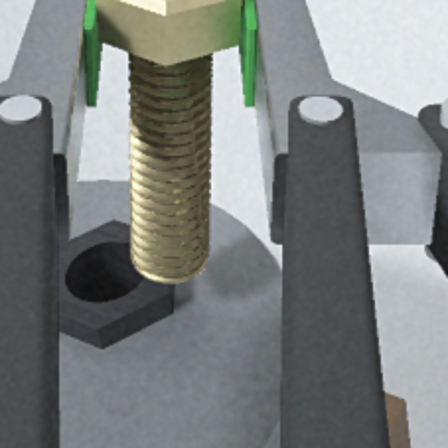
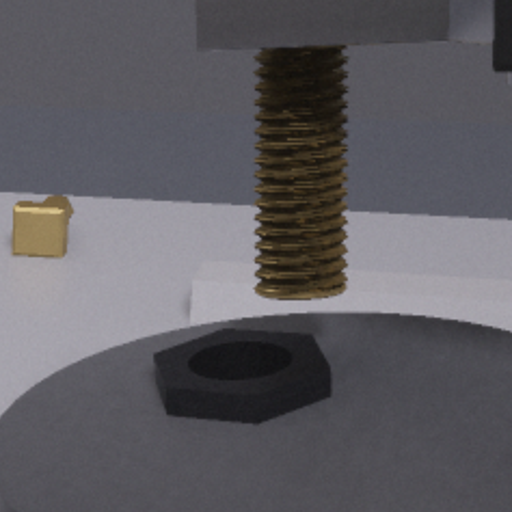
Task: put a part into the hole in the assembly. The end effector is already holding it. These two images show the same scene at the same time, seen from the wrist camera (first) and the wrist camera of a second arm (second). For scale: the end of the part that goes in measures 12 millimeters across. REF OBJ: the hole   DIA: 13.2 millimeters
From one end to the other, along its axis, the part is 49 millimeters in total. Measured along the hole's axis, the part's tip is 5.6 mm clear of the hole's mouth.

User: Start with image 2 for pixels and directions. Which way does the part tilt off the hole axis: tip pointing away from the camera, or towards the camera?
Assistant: towards
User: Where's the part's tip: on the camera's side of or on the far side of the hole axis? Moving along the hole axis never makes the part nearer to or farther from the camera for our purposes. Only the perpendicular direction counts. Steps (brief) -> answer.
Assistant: Image 2: tip at (300, 291), hole at (239, 360)
Image 1: tip at (170, 257), hole at (106, 271)
Let g be the gap along the axis, d the offset away from image 2's camera, and s the offset to the right in image 2
s ≈ 8.0 mm
In image 2 it looks 8.7 mm out along the axis: 0.92 g + 0.39 d - 0.01 s = 8.7
In image 1 it looks 9.8 mm across the axis (right is positive): 1.0 d + 0.08 s = 9.8
Solving: g = 5.7 mm, d = 9.2 mm
Answer: far side
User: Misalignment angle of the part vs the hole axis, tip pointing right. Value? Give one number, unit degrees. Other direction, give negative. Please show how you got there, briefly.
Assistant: Tip at (300, 291)
30 mm back along its center line: (300, 66)
If it were straight, that would be at (291, 74)
The difference has a component of 10.4 px right
At about 8.33 px/mm, that's 10.4 / 8.33 = 1.2 mm
Its back end leans asin(1.2 / 30) = 2° that way, so its tip points left
Answer: -2
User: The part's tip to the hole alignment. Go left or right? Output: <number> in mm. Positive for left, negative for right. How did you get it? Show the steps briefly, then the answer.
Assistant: Tip at (300, 291), hole at (239, 360)
Gap along the axis ≈ 5.6 mm
Pushed straight in, it lands at (302, 330)
Its miss has a component of 63.9 px right
Scale that way ≈ 7.97 px/mm
Offset = 63.9 / 7.97 = 8.0 mm
Answer: 8.0
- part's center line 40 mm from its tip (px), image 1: (170, 27)
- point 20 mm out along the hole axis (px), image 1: (80, 170)
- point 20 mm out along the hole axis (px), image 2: (231, 218)
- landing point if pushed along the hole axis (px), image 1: (176, 285)
